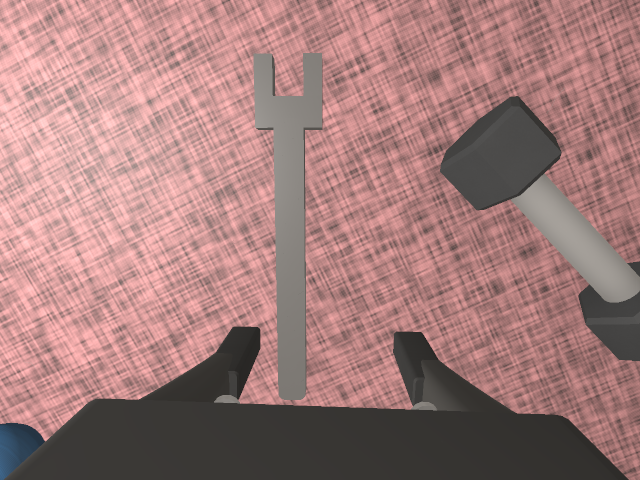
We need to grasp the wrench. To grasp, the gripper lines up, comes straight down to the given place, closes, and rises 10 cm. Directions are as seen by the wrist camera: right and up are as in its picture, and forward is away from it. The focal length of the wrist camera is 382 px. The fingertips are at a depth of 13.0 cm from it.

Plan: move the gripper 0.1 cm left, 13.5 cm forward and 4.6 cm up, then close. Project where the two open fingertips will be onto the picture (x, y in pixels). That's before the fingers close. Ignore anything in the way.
(289, 221) and (354, 223)

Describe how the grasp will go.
A finger hits the wrench on the way in.
